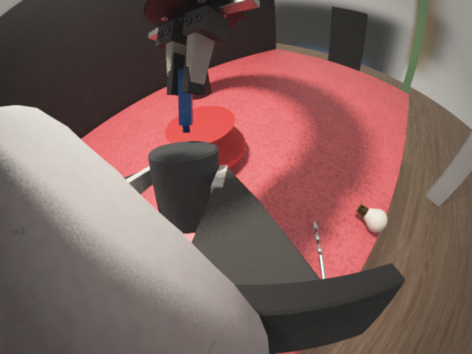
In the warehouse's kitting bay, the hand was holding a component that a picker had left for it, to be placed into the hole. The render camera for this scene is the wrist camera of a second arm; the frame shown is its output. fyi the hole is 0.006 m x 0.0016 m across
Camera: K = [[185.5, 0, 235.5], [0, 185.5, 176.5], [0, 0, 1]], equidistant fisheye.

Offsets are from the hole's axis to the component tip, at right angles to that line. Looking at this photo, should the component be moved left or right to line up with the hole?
It should be moved left.
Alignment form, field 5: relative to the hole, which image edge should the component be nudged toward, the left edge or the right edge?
Left edge
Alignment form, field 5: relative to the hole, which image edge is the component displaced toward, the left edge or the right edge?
Right edge
